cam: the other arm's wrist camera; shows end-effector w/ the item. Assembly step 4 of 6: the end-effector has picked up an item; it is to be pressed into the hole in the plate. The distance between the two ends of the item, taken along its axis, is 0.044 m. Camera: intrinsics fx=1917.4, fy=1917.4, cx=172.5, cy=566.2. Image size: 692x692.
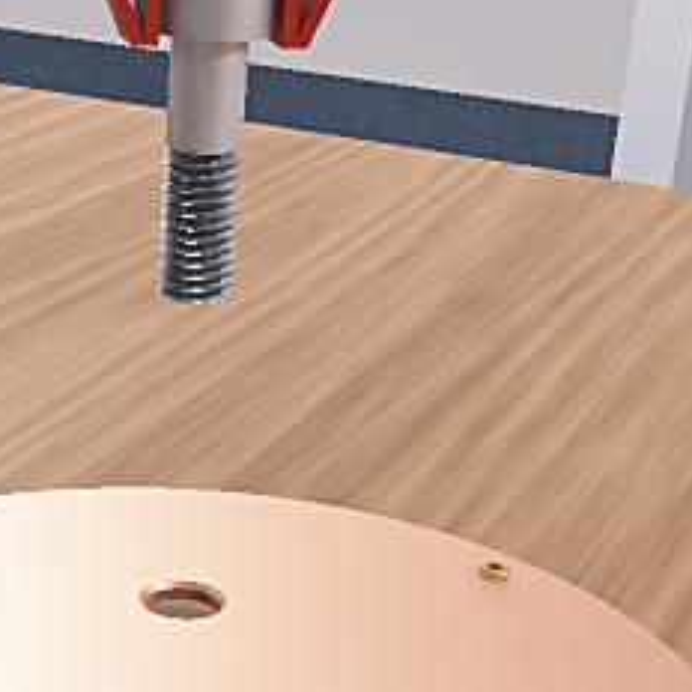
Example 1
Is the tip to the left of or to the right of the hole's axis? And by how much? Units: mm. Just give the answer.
1 mm left
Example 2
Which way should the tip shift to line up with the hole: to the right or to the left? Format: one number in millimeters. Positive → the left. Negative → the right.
-1
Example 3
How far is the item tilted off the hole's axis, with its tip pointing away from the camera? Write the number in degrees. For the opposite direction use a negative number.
0.0
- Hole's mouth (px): (182, 599)
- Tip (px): (194, 296)
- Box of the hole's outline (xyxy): [144, 582, 221, 617]
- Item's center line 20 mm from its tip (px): (203, 144)
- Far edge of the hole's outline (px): (183, 583)
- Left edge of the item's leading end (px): (158, 294)
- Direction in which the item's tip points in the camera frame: [-0.05, 0.91, 0.42]
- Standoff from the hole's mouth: 44 mm
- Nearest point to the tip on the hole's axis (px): (201, 296)
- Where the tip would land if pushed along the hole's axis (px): (175, 599)
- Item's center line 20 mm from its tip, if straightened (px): (203, 144)
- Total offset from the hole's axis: 1 mm
